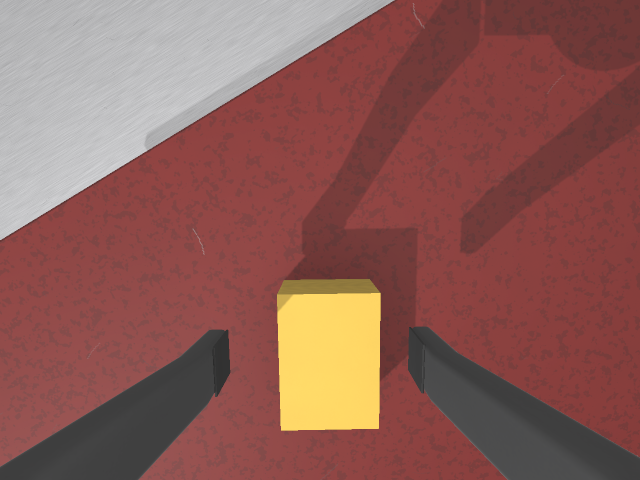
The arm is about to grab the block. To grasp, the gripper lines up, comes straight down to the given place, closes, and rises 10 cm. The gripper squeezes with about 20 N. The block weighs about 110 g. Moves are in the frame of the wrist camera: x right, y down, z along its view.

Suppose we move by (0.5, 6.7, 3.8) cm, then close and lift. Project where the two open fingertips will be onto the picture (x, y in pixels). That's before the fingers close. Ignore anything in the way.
(259, 436) and (397, 434)

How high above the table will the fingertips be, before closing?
1.6 cm

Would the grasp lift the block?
No

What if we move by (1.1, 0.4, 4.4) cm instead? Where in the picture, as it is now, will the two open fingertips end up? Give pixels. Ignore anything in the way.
(270, 329) and (403, 327)

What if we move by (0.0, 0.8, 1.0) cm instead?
(235, 359) and (402, 356)

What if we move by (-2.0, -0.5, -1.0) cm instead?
(175, 349) and (370, 346)

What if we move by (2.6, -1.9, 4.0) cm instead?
(293, 294) and (428, 292)

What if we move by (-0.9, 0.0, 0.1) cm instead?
(211, 350) and (388, 347)

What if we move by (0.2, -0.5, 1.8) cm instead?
(244, 328) and (401, 326)

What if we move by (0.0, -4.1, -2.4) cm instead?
(208, 269) and (428, 266)
